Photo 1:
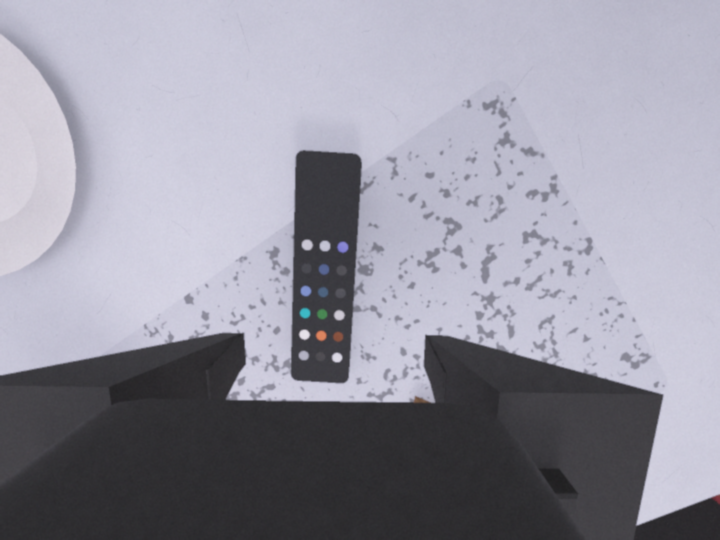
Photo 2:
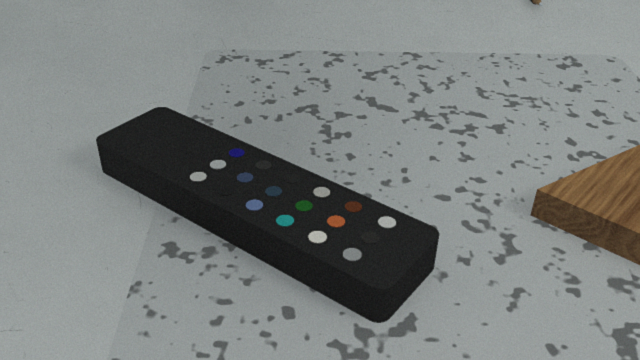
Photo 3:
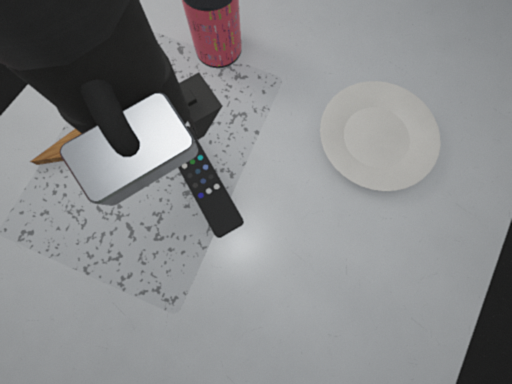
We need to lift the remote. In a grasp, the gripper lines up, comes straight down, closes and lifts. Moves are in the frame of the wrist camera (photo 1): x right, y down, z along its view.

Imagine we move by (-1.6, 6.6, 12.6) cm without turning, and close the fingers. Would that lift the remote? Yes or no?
No

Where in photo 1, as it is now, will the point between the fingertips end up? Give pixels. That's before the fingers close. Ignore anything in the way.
(327, 392)

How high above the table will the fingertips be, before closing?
0.6 cm

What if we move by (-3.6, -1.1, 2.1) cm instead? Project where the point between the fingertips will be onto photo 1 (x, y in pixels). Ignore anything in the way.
(256, 311)

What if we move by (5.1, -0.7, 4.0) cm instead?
(443, 313)
